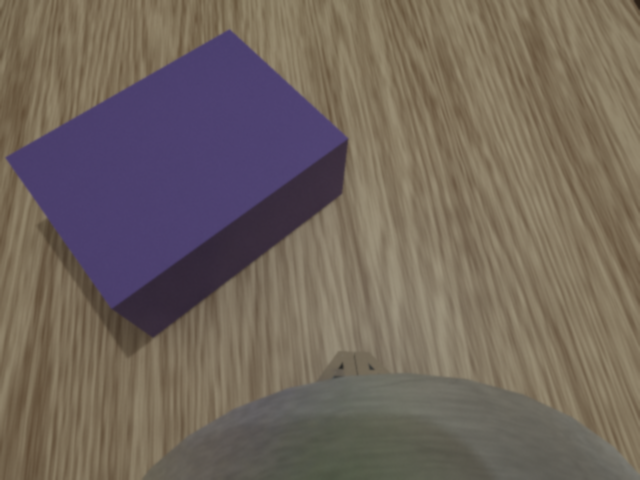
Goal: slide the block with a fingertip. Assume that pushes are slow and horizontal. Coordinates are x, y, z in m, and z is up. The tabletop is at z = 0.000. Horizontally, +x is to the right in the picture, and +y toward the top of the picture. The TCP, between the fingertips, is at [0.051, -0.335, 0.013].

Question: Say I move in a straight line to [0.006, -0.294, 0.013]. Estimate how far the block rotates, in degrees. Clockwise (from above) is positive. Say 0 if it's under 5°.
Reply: 12
